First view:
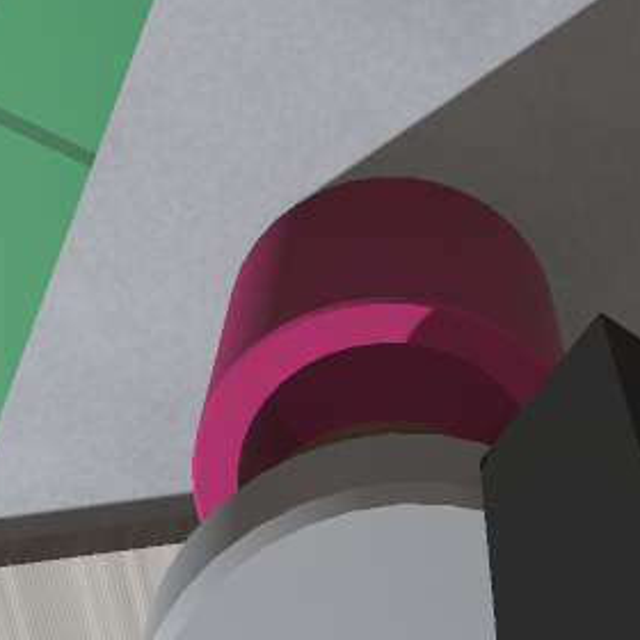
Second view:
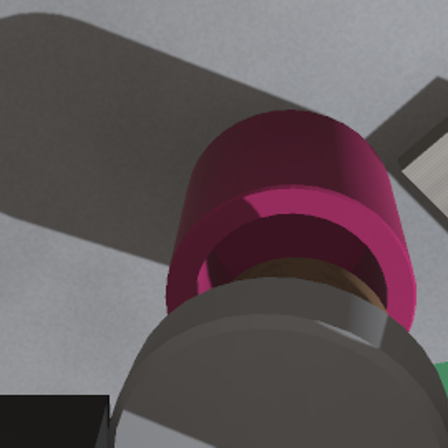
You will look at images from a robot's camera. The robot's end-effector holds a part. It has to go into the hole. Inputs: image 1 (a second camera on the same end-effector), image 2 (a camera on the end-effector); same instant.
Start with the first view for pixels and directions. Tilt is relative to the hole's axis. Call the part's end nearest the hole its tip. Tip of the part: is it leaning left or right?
Left.
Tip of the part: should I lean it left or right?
Right.
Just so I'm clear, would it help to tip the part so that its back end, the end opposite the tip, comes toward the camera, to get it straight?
No
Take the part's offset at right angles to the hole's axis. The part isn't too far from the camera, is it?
Yes, it is.
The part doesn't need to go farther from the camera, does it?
No, it doesn't.
